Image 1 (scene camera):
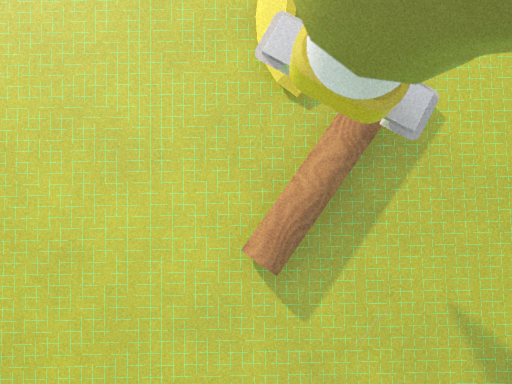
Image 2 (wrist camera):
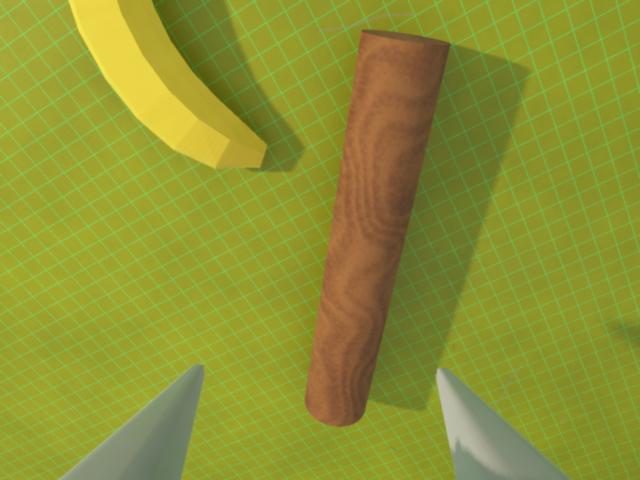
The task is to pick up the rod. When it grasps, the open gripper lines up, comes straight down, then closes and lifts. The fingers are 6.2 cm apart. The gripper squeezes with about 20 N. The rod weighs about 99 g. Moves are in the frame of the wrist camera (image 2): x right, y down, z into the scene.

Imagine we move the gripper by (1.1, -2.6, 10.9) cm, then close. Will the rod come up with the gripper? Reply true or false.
true
